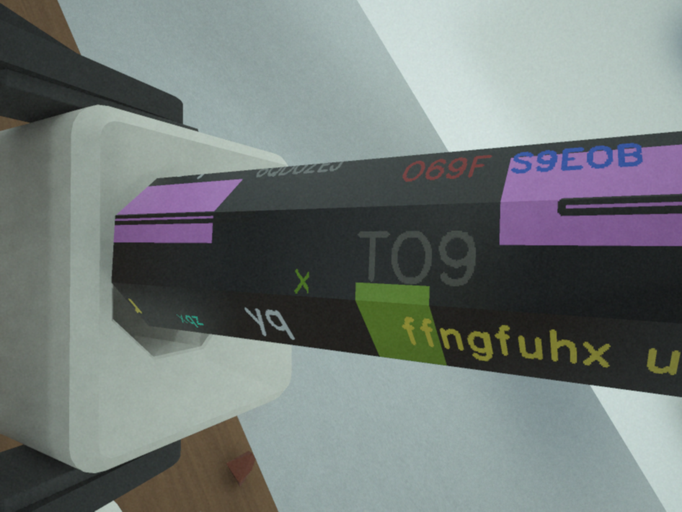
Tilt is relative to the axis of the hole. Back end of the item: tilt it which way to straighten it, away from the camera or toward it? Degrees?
Toward the camera, 3°
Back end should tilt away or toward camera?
toward
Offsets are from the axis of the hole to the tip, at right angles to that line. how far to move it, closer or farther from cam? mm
farther, 7 mm
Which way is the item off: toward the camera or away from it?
Toward the camera, 7 mm.
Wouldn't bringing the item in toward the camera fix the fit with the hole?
No
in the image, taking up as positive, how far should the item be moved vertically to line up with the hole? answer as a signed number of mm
-4 mm
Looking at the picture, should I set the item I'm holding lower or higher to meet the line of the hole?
lower
